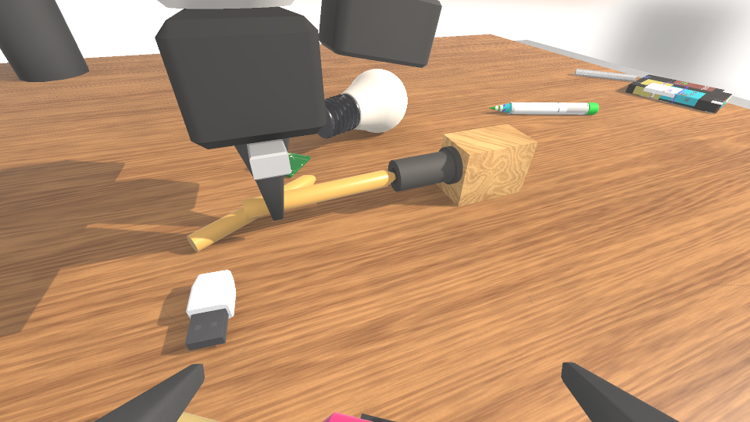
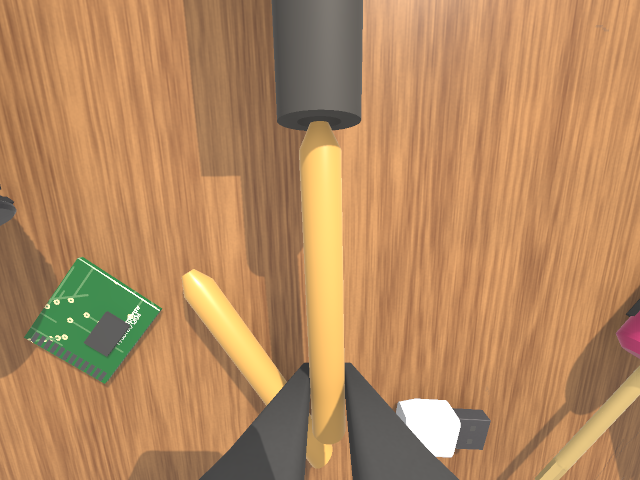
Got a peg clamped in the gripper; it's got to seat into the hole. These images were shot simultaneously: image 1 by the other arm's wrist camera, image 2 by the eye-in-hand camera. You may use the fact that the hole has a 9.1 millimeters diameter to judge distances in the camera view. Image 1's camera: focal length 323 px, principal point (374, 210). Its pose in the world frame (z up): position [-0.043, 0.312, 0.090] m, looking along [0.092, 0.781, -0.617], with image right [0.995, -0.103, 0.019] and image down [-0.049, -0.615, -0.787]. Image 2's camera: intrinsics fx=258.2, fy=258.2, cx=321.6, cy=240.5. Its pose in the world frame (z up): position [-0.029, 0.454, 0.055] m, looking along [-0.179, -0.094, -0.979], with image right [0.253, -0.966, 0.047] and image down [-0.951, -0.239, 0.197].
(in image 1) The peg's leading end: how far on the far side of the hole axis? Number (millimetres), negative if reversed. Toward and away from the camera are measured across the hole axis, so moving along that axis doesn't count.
0
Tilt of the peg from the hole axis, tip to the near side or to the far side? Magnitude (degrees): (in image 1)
0 deg
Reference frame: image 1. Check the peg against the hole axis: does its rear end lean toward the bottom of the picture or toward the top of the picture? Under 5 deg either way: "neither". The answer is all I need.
neither
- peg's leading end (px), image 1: (394, 176)
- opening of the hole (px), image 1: (394, 176)
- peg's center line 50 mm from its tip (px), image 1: (299, 197)
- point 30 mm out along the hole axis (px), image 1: (339, 186)
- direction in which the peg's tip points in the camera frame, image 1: [0.92, -0.23, 0.30]
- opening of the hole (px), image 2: (319, 122)
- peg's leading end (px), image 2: (319, 123)
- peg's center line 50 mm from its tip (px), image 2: (326, 342)
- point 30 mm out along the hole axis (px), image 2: (321, 264)
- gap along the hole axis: 0 mm
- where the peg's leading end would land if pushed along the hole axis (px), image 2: (319, 122)
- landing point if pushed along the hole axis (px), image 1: (394, 176)
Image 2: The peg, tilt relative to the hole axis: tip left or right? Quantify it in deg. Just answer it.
left, 1 deg
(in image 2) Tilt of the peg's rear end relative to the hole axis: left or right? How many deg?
right, 1 deg
